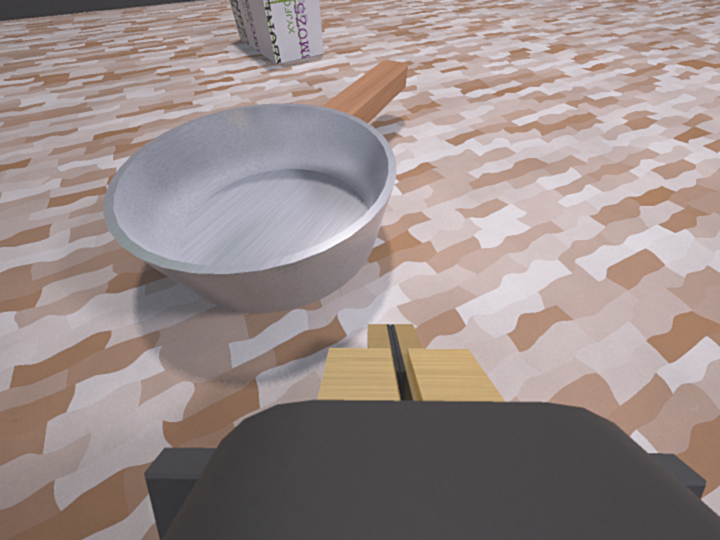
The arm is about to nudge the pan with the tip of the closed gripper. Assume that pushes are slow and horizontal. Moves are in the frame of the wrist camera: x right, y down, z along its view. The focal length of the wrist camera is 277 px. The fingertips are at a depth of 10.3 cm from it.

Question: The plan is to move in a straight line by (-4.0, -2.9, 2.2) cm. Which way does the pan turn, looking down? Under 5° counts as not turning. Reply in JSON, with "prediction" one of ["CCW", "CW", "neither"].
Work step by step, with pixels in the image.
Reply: The push goes from (389, 347) to (294, 269).
In the image, it goes mostly left.
The center of mass is at (283, 198). Projected to the push's height, it's at (284, 202).
The push's line passes below the center of mass.
Pushing left, below the center of mass, turns it clockwise.
Answer: {"prediction": "CW"}

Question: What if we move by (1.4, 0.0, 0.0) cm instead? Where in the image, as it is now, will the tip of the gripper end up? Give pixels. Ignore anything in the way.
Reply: (426, 347)
